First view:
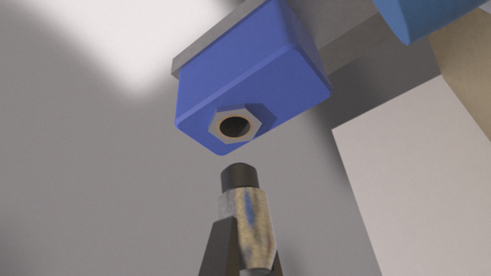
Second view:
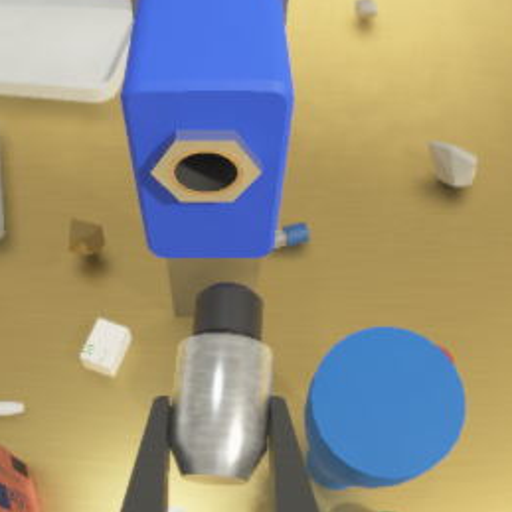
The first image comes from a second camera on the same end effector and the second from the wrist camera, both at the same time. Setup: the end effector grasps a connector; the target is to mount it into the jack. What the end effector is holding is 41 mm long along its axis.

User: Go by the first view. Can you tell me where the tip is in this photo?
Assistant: (238, 169)
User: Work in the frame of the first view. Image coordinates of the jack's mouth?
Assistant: (235, 127)
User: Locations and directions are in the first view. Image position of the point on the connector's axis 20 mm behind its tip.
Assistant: (243, 214)
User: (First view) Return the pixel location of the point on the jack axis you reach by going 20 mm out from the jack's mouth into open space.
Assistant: (237, 159)
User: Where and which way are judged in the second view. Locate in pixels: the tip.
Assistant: (230, 293)
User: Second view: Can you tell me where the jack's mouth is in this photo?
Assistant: (206, 173)
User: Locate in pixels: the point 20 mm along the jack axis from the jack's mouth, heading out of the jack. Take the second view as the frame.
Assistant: (204, 242)
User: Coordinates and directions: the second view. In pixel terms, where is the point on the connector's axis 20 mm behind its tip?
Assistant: (223, 378)
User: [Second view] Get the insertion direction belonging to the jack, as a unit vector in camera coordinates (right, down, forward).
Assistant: [0.00, -0.84, 0.54]
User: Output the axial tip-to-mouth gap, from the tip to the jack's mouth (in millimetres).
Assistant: 30.7 mm
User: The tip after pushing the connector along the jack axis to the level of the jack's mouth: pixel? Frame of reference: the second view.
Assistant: (229, 184)
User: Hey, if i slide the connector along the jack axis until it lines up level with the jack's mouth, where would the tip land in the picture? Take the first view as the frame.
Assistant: (234, 117)
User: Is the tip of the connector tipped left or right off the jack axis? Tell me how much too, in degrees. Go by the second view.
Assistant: right, 5 degrees
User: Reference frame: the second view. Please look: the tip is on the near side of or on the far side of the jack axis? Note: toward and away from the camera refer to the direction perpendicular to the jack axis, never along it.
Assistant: far side
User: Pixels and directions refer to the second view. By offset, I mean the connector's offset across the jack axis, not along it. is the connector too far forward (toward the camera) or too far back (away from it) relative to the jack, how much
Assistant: too far back, 4.4 mm
